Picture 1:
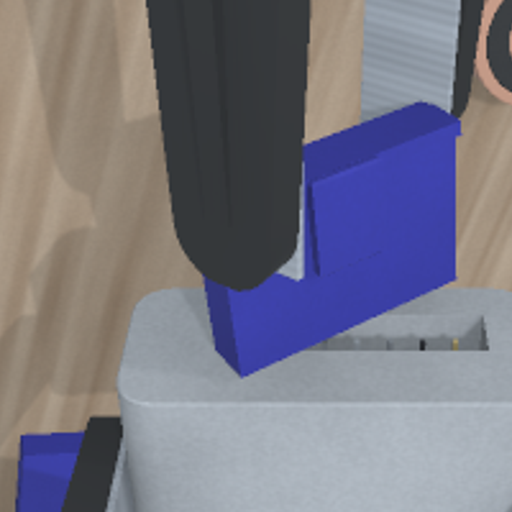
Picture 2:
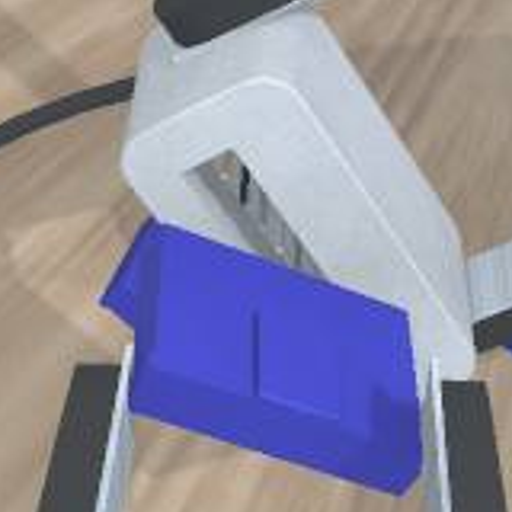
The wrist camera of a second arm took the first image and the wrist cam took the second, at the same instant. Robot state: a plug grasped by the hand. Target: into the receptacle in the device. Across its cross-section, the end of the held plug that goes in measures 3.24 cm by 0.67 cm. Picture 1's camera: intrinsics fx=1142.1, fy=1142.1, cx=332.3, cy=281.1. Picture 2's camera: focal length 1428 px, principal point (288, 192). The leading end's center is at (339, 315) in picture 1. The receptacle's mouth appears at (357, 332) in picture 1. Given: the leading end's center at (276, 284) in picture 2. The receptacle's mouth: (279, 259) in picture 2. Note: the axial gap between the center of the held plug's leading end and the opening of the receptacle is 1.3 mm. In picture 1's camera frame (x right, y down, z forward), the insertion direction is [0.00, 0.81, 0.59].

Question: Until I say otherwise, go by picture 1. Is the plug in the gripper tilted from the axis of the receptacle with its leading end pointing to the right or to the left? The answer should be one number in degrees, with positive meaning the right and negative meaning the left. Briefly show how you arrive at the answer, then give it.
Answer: Leading end at (339, 315)
20 mm back along its center line: (328, 181)
If it were straight, that would be at (339, 181)
The difference has a component of 11.9 px to the left
At about 8.5 px/mm, that's 11.9 / 8.5 = 1.4 mm
Its rear end leans asin(1.4 / 20) = 4° that way, so its leading end points to the right
So: 4
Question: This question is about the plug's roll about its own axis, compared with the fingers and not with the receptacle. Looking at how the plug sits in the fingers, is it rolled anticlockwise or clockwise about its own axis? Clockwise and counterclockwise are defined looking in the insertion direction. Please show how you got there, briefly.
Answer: Across its leading end, its midline runs from (228, 365) to (440, 269)
Square in the fingers, that would run from (266, 390) to (402, 250)
So it's rolled about 25° clockwise
So: clockwise
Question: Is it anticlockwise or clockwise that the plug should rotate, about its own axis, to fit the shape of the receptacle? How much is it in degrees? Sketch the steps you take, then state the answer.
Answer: Across its leading end, its midline runs from (228, 365) to (440, 269)
Matched to the receptacle, that would run from (213, 322) to (466, 308)
So it's rolled about 33° anticlockwise
So: 33° clockwise
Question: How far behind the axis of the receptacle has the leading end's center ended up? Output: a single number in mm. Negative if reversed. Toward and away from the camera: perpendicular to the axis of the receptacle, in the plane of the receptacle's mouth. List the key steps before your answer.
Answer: Picture 1: leading end at (339, 315), receptacle at (357, 332)
Picture 2: leading end at (276, 284), receptacle at (279, 259)
Let g be the gap along the axis, d the offset away from picture 1's camera, and s the offset to the right in picture 1
s ≈ -2.3 mm
In picture 1 it looks 2.1 mm out along the axis: 0.78 g + 0.62 d + 0.01 s = 2.1
In picture 2 it looks -0.3 mm across the axis (right is positive): -0.86 d - 0.52 s = -0.3
Solving: g = 1.3 mm, d = 1.7 mm
So: 1.7
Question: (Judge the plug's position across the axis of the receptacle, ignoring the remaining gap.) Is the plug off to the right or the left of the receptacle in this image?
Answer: The left
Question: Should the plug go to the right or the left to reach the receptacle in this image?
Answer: The right
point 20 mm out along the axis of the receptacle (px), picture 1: (359, 198)
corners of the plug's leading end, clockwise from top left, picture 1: (215, 351), (426, 258), (456, 281), (241, 380)
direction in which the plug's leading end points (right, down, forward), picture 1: [0.07, 0.80, 0.59]
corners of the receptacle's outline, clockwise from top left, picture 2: (180, 173), (232, 148), (371, 337), (321, 358)
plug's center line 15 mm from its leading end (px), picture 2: (278, 375)
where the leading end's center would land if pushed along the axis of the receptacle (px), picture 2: (276, 277)
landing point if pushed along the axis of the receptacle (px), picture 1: (339, 323)
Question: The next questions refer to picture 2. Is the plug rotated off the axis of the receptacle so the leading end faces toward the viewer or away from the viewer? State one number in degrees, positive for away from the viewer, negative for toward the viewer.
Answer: -3
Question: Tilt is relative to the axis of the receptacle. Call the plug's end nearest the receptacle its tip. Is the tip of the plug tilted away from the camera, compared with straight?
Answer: No
